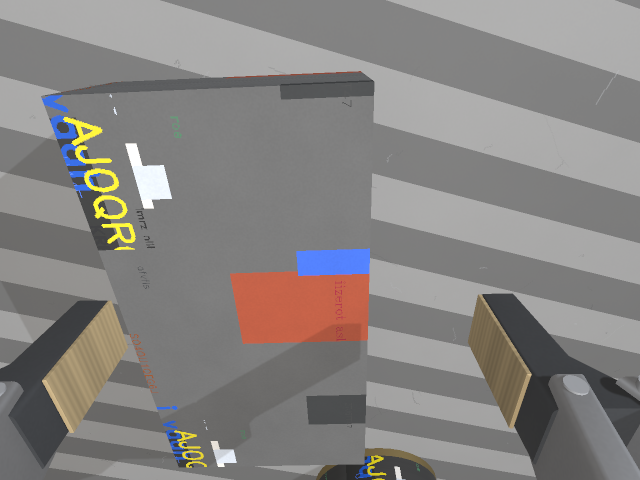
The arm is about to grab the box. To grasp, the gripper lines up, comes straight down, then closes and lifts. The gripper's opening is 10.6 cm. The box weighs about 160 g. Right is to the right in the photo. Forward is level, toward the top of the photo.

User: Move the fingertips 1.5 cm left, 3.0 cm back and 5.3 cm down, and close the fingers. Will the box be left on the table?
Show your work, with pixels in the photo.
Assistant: Open fingertips: [158, 297] and [385, 293]
Their height above the table: 0.9 cm
Way in: clear.
The fingers overlap it by 3.2 cm from their tips.
Width at the pads: 9.1 cm
Once gripped, the pads press on it head-on.
Weight: about 160 g
Center of mass: [256, 298], 0.7 cm horizontally from the middle of where it's gripped
The pads can hold that.
Answer: No
